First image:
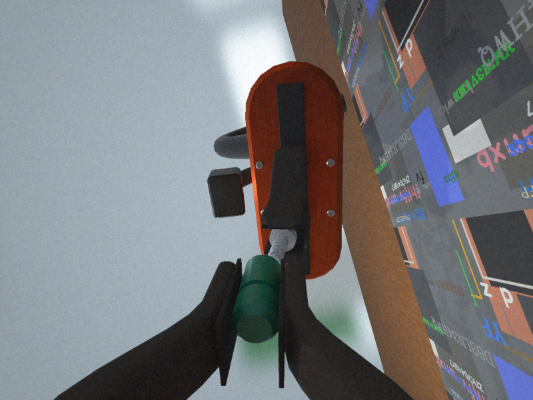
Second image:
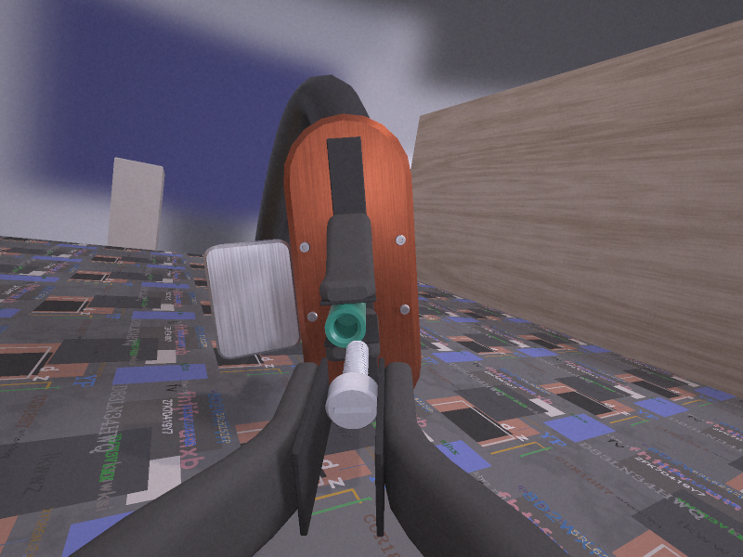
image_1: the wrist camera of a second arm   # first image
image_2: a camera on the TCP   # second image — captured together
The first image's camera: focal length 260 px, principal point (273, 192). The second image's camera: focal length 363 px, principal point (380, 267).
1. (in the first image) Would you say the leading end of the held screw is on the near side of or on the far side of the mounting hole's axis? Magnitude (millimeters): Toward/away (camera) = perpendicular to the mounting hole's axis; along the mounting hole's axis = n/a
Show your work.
The first image: leading end at (272, 263), mounting hole at (263, 270)
The second image: leading end at (357, 349), mounting hole at (345, 328)
Let g be the gap along the axis, d the offset away from the first image's camera, and s the offset to the right in the first image
s ≈ 2.9 mm
In the first image it looks 3.2 mm out along the axis: 0.56 g - 0.83 d + 0.02 s = 3.2
In the second image it looks 4.0 mm across the axis (right is positive): 0.93 d + 0.36 s = 4.0
Solving: g = 10.3 mm, d = 3.2 mm
=> 3.2 mm to the far side
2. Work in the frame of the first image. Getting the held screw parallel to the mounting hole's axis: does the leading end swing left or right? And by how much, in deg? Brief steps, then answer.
Leading end at (272, 263)
20 mm back along its center line: (283, 237)
If it were straight, that would be at (275, 238)
The difference has a component of 7.9 px right
At about 2.28 px/mm, that's 7.9 / 2.28 = 3.5 mm
Its back end leans asin(3.5 / 20) = 10° that way, so its leading end points left
=> 10 degrees right
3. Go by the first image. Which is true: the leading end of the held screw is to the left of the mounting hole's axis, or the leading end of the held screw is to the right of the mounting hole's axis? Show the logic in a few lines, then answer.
Leading end at (272, 263), mounting hole at (263, 270)
Gap along the axis ≈ 10.2 mm
Pushed straight in, it lands at (271, 280)
Its miss has a component of 8.9 px right
Scale that way ≈ 3.05 px/mm
Offset = 8.9 / 3.05 = 2.9 mm
=> right
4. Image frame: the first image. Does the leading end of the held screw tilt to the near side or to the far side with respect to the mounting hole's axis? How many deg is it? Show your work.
Leading end at (272, 263)
20 mm back along its center line: (283, 237)
If it were straight, that would be at (275, 238)
The difference has a component of 2.5 px to the near side
At about 2.06 px/mm, that's 2.5 / 2.06 = 1.2 mm
Its back end leans asin(1.2 / 20) = 3° that way, so its leading end points to the far side
=> 3 degrees to the far side
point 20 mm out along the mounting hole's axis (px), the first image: (267, 241)
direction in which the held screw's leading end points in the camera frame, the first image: [-0.23, 0.32, -0.92]
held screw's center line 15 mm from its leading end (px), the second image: (354, 386)
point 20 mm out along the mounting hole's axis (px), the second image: (340, 357)
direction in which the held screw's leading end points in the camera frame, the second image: [-0.02, -0.35, 0.94]
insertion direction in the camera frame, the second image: [-0.04, -0.18, 0.98]
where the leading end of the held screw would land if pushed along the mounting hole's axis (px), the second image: (358, 335)
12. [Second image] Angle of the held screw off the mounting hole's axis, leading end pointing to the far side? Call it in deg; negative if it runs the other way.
-11
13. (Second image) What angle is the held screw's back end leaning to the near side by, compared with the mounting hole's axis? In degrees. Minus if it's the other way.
-11
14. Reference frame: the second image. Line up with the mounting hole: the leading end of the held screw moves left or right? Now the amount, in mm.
3.9 mm left
